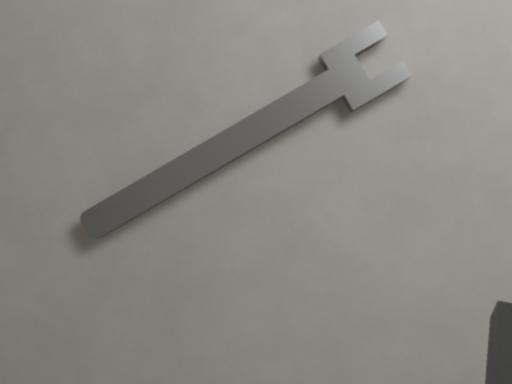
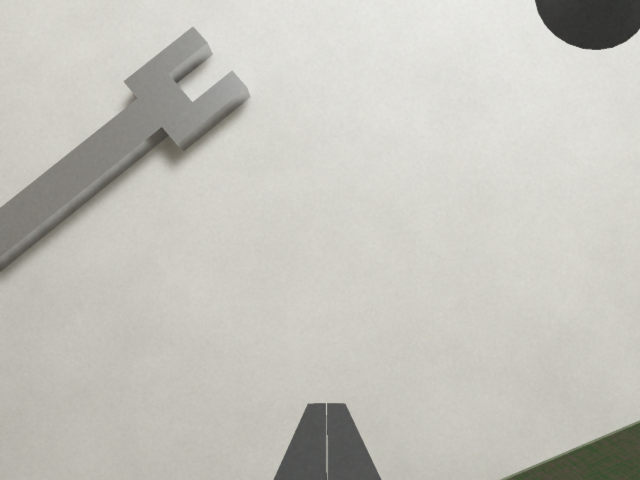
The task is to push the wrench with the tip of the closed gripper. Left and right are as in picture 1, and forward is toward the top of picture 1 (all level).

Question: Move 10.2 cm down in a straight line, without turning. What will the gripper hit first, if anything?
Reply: Nothing
